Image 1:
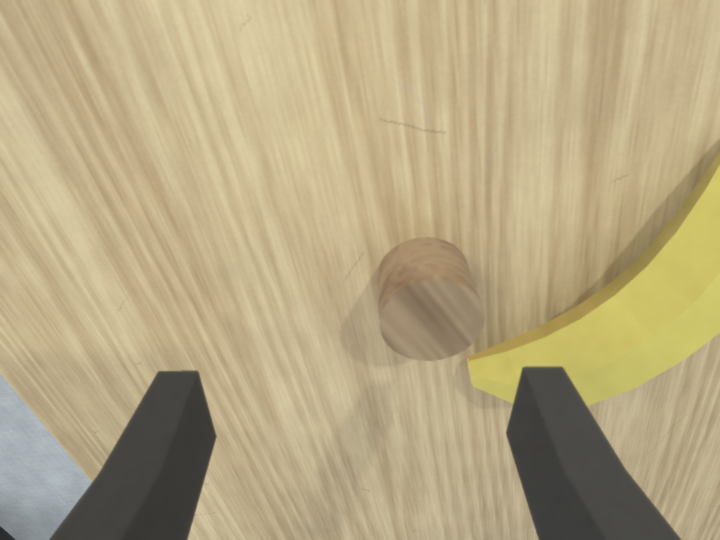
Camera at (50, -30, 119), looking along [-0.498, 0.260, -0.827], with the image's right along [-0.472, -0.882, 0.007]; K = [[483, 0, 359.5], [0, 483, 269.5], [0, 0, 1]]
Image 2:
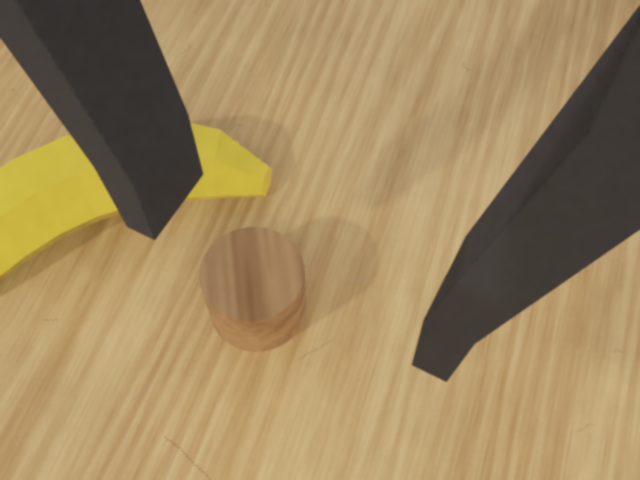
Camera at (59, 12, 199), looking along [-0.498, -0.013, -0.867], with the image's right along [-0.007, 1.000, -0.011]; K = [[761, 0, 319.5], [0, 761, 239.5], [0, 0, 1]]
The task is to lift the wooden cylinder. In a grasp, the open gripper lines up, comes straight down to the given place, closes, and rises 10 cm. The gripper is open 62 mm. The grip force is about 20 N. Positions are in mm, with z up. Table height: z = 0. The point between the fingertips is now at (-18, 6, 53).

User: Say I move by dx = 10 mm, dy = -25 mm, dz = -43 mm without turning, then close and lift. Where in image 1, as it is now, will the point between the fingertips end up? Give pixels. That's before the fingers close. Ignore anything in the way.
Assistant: (428, 213)

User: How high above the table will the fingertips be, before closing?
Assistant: 11 mm

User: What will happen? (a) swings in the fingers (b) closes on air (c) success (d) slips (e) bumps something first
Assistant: b

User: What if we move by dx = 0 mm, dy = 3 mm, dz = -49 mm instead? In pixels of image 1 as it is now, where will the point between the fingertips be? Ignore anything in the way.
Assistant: (349, 274)

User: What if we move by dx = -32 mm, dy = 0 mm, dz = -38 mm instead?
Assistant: (410, 367)
